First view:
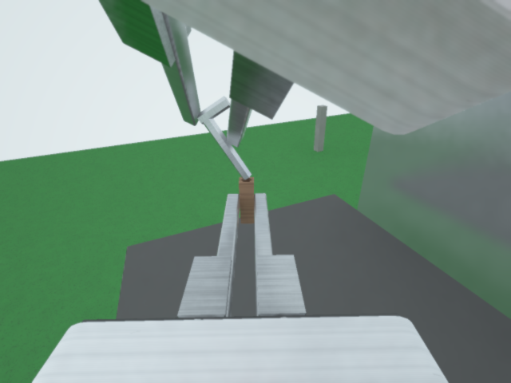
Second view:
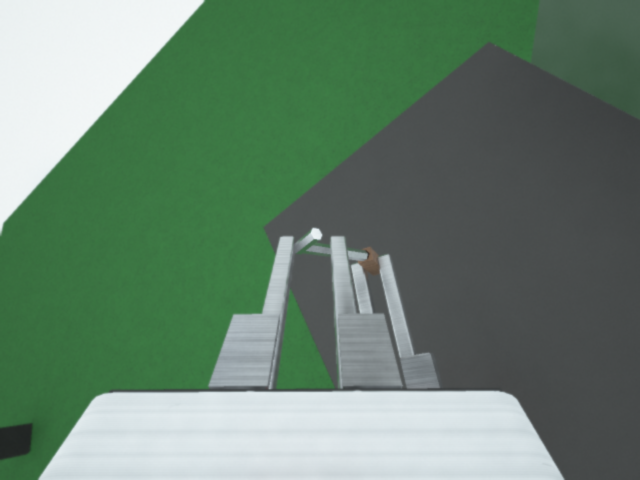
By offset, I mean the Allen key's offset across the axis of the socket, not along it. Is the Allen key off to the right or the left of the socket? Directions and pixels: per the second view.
It's off to the right.
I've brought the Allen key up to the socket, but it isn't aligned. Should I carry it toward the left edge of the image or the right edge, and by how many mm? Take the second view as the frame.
The left edge, 1.3 mm
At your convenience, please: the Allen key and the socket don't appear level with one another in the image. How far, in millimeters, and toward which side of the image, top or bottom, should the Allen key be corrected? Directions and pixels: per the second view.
Toward the top, 1.7 mm
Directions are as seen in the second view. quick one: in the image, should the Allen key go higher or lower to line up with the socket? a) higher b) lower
a
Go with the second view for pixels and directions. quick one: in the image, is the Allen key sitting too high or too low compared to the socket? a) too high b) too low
b
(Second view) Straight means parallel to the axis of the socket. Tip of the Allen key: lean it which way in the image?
Left
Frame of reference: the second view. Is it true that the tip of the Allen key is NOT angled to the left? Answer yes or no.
yes
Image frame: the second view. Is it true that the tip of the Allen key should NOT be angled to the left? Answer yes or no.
no
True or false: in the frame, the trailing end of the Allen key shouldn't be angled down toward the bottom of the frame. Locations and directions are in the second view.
True
